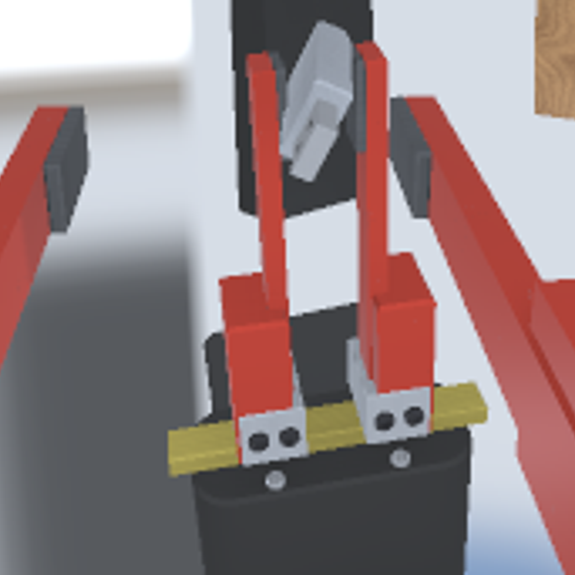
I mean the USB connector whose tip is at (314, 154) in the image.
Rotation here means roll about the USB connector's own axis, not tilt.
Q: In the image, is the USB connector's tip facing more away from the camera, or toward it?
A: toward
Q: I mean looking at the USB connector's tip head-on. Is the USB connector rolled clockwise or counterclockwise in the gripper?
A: clockwise
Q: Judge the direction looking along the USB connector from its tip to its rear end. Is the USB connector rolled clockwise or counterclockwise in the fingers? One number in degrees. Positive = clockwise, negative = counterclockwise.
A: 27
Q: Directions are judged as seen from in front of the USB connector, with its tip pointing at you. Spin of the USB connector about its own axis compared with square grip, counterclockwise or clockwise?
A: clockwise
